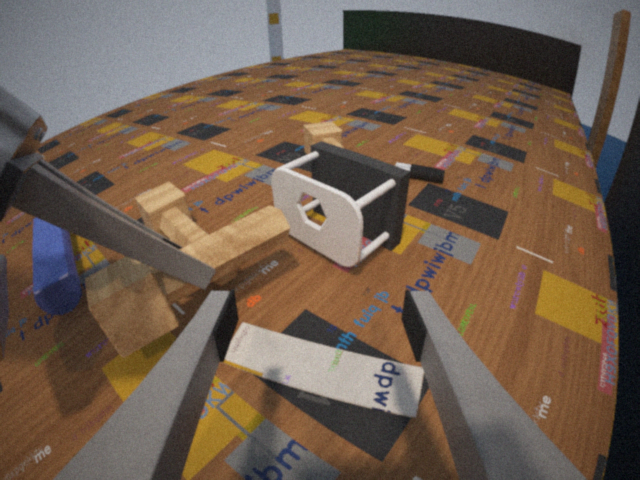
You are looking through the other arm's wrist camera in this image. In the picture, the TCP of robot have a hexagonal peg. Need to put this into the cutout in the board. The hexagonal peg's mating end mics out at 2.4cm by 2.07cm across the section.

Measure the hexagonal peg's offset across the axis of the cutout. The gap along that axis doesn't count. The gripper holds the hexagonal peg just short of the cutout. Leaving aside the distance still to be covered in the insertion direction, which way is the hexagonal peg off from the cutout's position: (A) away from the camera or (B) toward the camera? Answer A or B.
A

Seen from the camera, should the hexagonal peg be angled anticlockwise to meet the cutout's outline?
No

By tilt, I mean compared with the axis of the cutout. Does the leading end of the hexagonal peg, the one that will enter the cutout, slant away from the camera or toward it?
toward

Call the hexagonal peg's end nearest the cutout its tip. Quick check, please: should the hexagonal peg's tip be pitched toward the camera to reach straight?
No

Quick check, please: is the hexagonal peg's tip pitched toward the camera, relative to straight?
Yes

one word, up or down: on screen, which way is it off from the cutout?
up

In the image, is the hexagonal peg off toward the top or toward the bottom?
Top

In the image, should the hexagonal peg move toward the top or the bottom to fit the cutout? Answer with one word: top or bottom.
bottom

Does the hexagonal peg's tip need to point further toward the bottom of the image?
No

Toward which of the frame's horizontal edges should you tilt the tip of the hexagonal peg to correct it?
Toward the top edge
